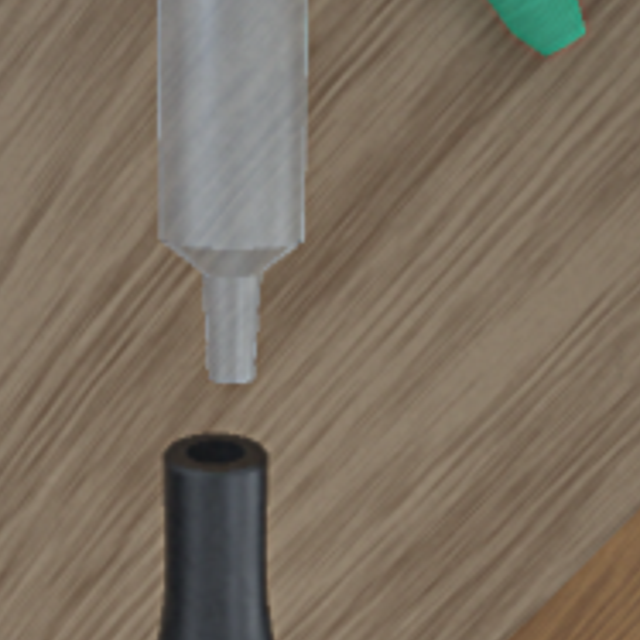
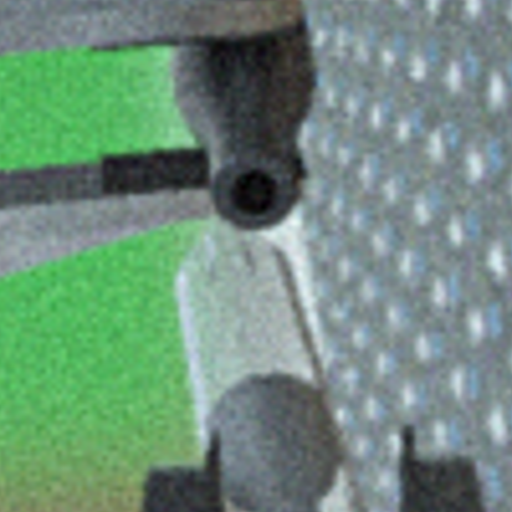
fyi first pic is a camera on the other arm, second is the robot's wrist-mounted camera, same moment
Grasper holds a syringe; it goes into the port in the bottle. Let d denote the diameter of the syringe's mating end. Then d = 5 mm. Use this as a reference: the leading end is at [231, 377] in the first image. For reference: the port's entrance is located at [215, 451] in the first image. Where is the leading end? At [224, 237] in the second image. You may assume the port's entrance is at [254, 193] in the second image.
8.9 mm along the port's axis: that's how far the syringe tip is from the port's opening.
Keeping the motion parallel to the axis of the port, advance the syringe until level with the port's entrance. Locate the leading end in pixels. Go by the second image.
[222, 206]
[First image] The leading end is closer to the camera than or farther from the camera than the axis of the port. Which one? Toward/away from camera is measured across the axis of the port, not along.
closer
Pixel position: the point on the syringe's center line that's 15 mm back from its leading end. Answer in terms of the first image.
[232, 209]
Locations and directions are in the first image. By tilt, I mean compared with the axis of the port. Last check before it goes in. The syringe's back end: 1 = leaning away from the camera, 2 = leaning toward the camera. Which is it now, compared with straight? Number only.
1
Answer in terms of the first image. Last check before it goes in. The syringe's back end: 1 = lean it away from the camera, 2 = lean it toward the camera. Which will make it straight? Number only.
2
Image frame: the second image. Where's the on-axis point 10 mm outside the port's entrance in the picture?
[258, 227]
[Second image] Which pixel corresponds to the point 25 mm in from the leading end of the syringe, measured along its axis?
[248, 339]
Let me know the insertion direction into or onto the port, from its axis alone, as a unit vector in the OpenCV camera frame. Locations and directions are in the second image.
[-0.09, -0.57, 0.82]
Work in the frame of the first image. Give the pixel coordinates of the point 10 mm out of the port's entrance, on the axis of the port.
[215, 352]
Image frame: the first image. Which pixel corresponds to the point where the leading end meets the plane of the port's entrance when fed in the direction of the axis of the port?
[230, 468]
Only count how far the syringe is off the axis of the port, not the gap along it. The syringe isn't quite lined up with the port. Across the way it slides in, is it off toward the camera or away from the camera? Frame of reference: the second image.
away
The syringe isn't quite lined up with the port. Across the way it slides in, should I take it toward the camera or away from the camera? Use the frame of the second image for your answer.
toward
